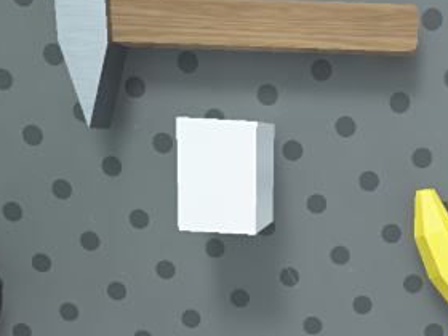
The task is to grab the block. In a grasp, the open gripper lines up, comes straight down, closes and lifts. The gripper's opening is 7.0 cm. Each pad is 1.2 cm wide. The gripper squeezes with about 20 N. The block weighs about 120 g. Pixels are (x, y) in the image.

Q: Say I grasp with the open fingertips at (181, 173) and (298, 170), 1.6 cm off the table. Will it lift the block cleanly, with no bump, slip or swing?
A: Yes
